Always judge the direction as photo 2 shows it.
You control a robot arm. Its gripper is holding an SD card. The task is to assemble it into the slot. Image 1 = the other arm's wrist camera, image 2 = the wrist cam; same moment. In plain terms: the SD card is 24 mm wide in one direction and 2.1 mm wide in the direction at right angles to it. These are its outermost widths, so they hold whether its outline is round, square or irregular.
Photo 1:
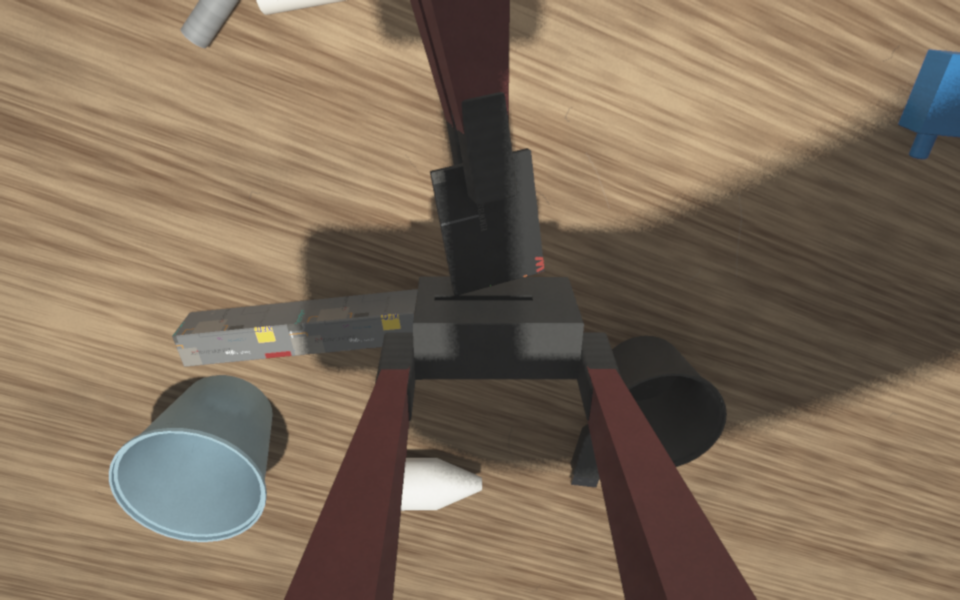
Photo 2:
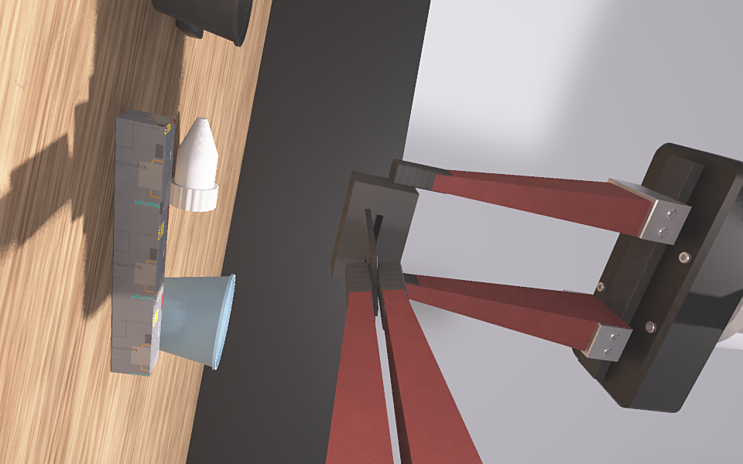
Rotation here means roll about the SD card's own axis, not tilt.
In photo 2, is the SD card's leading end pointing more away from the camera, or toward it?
Away
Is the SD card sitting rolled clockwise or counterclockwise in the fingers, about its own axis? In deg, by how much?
0°
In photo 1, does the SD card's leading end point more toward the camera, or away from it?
Away
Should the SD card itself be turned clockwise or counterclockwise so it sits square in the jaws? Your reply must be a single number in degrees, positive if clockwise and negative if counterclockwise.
0
